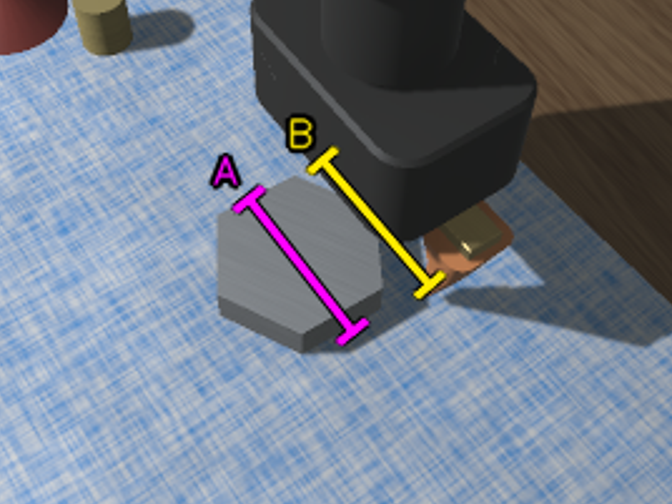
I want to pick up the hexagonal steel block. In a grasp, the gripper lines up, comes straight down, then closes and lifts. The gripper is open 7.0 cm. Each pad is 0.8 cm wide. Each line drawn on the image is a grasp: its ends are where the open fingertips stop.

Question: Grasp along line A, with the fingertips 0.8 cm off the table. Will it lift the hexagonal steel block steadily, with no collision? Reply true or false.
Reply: true
